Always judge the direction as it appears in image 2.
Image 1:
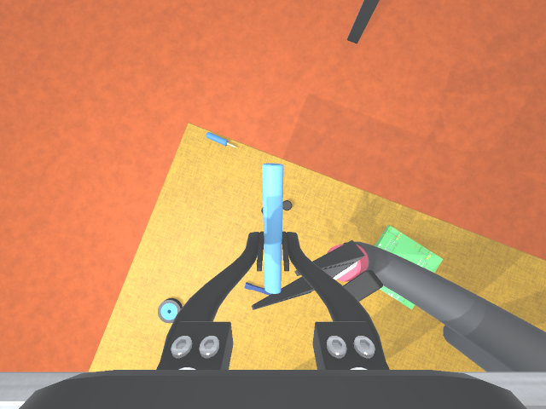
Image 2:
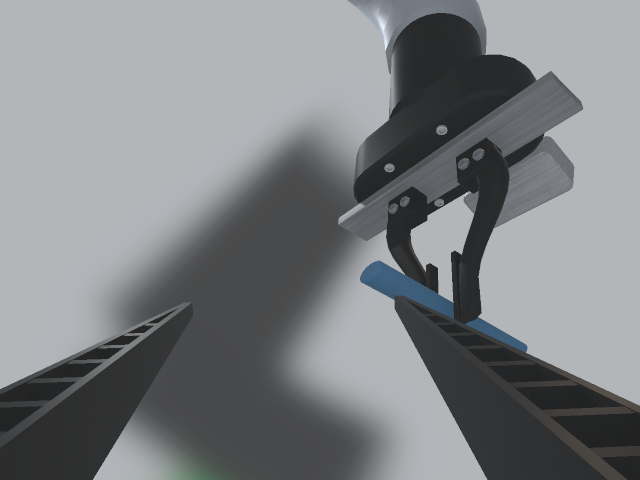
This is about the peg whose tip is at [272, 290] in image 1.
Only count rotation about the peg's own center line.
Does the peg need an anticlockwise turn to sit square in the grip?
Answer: No

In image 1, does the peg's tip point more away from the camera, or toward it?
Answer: Away
